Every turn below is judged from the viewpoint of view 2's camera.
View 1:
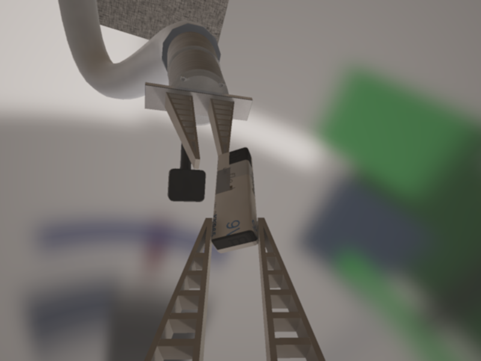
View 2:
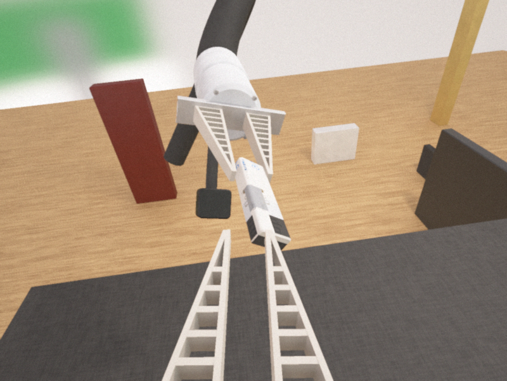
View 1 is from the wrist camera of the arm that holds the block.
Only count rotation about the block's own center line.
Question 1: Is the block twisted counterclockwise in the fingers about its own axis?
no
